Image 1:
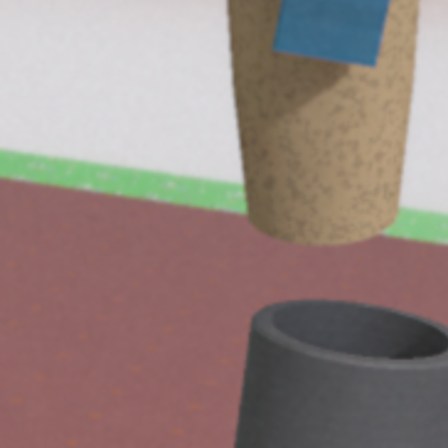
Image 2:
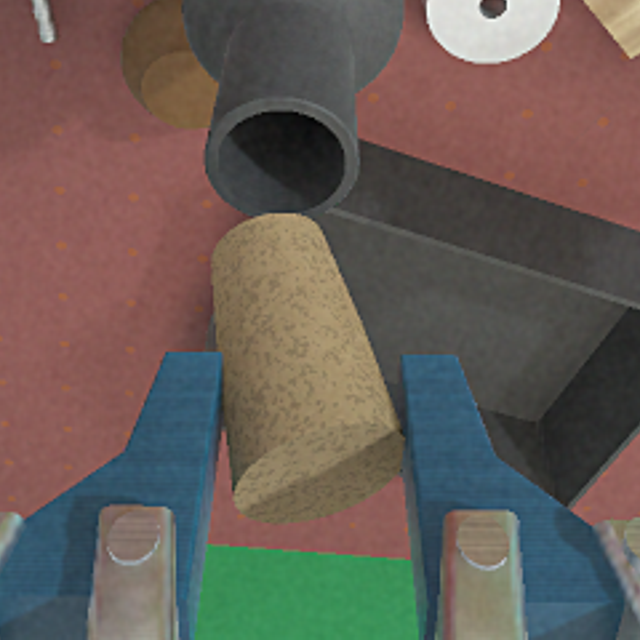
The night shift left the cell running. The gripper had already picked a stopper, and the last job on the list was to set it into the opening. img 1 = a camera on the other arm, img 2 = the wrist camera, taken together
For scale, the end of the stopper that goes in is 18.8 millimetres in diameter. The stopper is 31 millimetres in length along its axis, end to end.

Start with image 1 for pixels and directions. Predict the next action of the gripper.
Tilt the stopper's back end 7° right and 15° away from the camera, pivoting on its tip. Move the stopper 5.9 mm right and 1.2 mm towards the camera. Then push it straight in.
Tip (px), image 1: [322, 210]
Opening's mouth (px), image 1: [360, 329]
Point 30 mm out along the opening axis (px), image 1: [402, 58]
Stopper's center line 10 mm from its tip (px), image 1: [322, 126]
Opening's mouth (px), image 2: [281, 164]
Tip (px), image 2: [268, 253]
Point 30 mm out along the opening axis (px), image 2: [269, 324]
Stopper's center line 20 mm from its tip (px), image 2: [300, 385]
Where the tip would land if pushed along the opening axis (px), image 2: [273, 194]
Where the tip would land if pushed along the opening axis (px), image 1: [306, 319]

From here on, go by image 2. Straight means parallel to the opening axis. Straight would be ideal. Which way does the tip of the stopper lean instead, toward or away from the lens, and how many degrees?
Toward the lens, 6°

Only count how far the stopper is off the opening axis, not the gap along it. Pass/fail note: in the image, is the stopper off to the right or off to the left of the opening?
Off to the left

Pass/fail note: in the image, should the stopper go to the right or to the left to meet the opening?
To the right
